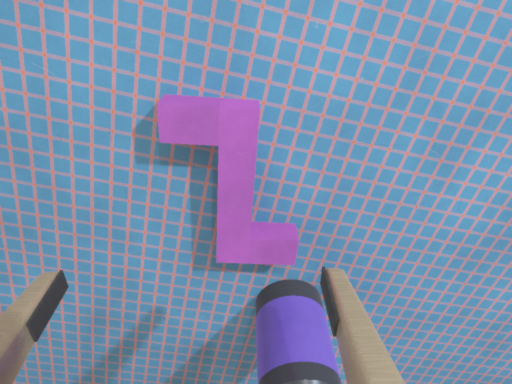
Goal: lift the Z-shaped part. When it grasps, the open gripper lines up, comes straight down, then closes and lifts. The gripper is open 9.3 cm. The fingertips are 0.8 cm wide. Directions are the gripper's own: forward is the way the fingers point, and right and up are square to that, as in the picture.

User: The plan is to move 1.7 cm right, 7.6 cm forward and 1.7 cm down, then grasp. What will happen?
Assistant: It's held firmly, and lifts cleanly.

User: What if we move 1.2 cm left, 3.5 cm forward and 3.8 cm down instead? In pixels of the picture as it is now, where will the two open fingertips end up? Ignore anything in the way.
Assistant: (91, 284) and (276, 282)

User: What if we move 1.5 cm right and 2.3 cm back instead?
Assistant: (81, 331) and (380, 326)

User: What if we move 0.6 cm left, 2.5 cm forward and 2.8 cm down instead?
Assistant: (93, 284) and (293, 281)

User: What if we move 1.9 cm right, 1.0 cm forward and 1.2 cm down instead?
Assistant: (132, 282) and (360, 279)

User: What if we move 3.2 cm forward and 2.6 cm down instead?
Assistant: (109, 270) and (303, 268)

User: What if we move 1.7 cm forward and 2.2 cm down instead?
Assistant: (97, 286) and (308, 283)

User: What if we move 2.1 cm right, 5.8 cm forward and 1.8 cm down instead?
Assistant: (162, 224) and (336, 222)
